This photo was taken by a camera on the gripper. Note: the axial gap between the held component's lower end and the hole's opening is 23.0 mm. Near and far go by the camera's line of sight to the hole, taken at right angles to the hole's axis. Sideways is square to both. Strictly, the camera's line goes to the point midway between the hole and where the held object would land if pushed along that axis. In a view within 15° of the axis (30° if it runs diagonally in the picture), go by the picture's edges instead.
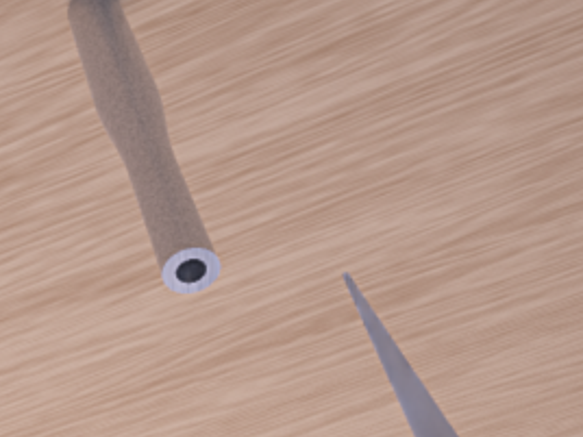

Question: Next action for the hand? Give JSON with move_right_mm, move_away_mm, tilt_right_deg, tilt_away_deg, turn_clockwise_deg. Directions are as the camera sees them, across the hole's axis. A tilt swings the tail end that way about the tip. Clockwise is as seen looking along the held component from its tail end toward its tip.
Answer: {"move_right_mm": -23.6, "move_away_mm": 7.3, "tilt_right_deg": 1, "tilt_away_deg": -2, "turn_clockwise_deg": 0}
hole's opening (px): [191, 271]
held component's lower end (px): [345, 274]
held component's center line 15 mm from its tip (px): [383, 343]
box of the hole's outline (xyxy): [175, 258, 207, 283]
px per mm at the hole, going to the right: 5.2
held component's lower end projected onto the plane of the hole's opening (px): [296, 193]
